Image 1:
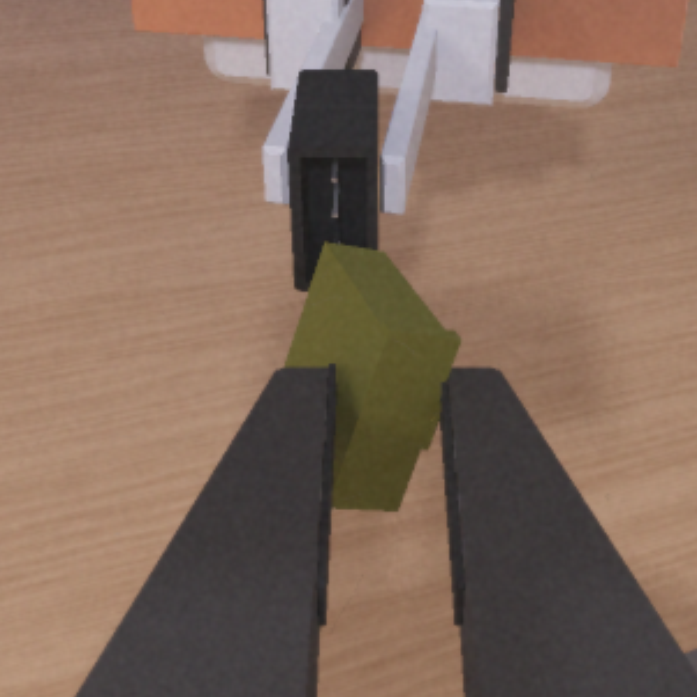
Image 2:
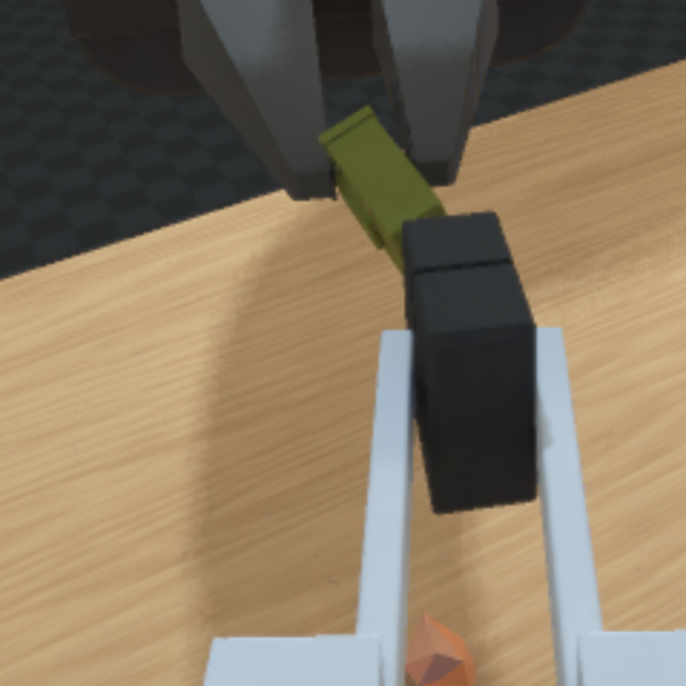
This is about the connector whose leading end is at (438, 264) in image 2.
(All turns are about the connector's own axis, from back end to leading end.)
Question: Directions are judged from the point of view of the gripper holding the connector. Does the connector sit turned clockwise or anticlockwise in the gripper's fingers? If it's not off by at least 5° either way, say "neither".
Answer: clockwise
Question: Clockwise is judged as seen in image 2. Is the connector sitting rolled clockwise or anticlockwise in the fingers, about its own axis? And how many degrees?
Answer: 19° anticlockwise
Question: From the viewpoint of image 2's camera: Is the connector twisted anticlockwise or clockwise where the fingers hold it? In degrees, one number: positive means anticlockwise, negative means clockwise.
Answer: 19
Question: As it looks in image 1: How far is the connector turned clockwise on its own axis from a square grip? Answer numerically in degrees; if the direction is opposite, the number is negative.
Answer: 19
